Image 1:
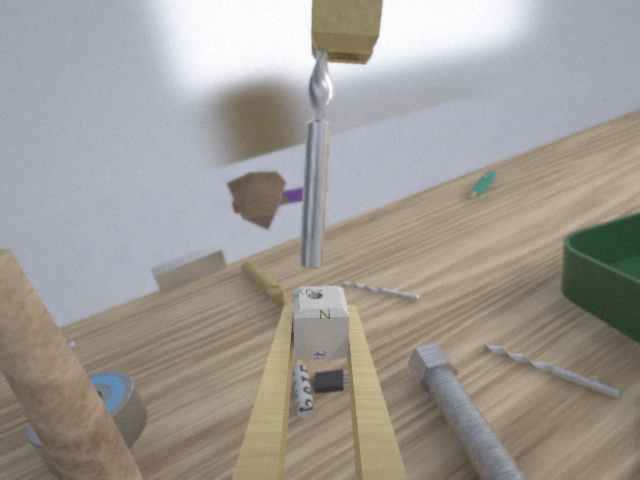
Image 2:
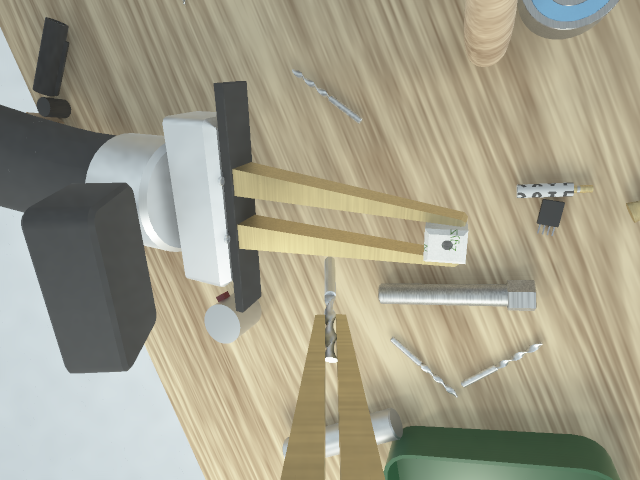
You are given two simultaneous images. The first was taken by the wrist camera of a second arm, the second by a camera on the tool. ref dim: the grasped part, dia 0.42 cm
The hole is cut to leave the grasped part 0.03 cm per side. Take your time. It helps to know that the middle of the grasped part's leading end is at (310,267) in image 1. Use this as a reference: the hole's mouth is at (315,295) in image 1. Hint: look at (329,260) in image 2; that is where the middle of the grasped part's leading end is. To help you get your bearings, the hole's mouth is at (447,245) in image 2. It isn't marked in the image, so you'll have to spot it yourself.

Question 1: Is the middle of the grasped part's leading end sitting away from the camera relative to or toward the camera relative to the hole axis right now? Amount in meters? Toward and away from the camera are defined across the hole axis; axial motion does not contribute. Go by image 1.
0.0459 m toward

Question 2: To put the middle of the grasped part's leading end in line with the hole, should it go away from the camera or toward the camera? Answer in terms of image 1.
away

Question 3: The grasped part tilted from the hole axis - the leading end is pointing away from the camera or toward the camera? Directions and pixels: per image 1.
toward

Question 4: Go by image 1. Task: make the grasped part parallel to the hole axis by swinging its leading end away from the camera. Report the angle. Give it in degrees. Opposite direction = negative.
+15

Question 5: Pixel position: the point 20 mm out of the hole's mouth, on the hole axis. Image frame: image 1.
(314,234)

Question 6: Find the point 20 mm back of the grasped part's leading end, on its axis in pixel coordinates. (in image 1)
(316,155)

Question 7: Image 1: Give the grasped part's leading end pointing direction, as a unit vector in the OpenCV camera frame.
[-0.06, 1.00, 0.07]

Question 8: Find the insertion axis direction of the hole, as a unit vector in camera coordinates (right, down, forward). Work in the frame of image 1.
[0.01, 0.94, 0.33]

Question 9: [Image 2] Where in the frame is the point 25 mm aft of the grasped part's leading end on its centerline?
(330,295)

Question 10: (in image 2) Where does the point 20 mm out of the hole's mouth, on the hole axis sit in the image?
(446,264)

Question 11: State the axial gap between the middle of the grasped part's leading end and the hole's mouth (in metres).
0.0292

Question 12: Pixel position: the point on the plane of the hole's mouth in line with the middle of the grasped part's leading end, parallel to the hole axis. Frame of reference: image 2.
(345,234)

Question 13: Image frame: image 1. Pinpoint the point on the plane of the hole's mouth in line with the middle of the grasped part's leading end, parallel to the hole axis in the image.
(312,399)

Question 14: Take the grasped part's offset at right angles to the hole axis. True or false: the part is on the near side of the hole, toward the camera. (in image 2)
False

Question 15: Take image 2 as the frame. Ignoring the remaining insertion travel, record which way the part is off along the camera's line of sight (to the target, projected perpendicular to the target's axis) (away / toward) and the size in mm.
Away, 9.8 mm
